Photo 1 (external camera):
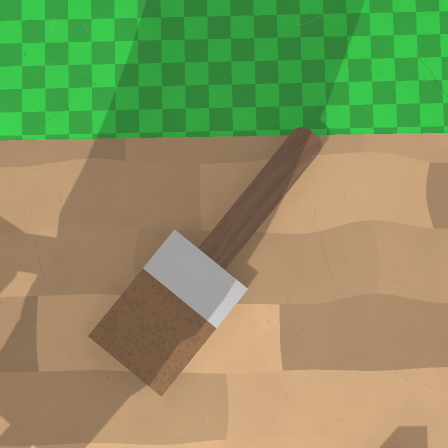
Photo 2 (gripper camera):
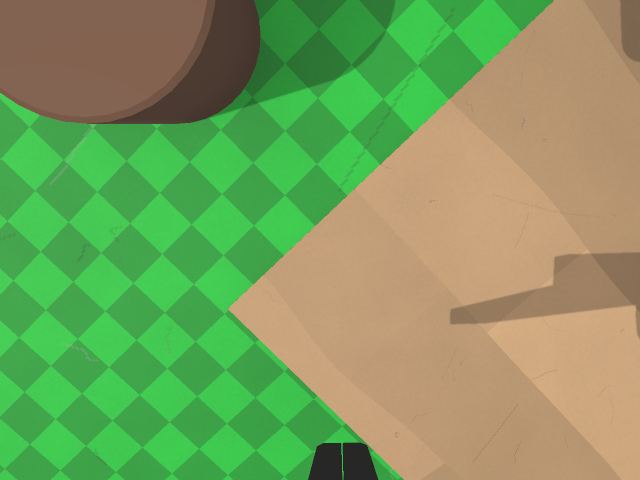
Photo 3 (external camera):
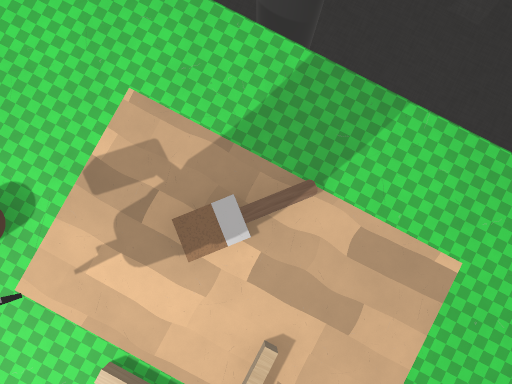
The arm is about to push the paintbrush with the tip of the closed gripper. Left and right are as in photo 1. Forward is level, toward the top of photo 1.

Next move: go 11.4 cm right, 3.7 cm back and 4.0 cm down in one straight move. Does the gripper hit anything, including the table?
Yes
